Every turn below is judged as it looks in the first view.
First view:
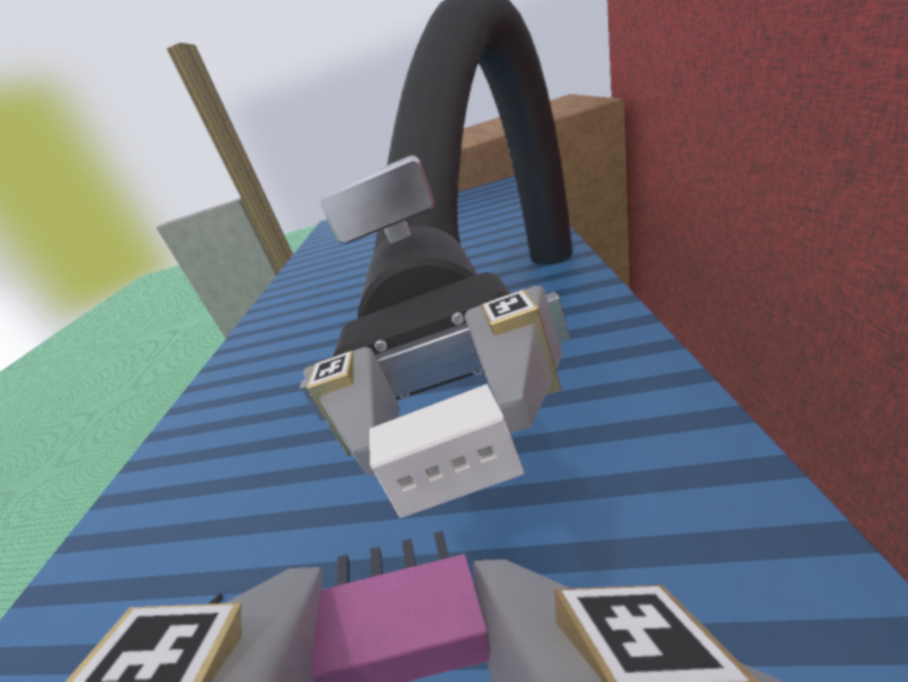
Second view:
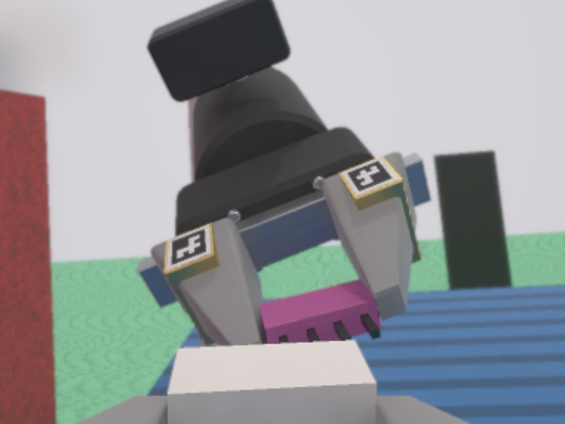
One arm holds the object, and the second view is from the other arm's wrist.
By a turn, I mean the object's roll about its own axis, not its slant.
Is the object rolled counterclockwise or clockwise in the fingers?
counterclockwise
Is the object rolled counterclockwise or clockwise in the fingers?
counterclockwise
